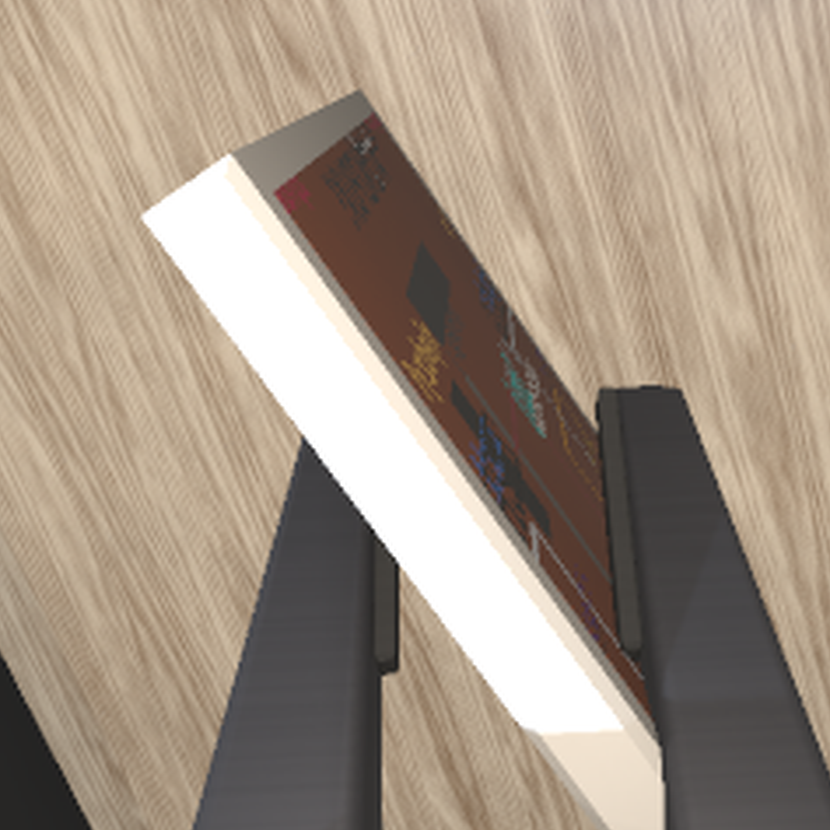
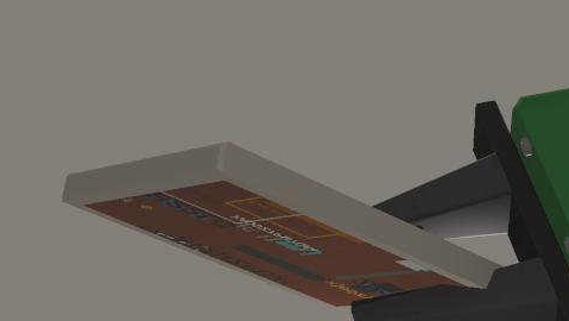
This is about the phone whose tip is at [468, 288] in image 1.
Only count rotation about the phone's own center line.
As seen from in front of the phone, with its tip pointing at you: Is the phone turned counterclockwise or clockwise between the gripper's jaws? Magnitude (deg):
Clockwise, 31.5°
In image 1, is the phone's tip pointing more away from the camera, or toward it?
Away
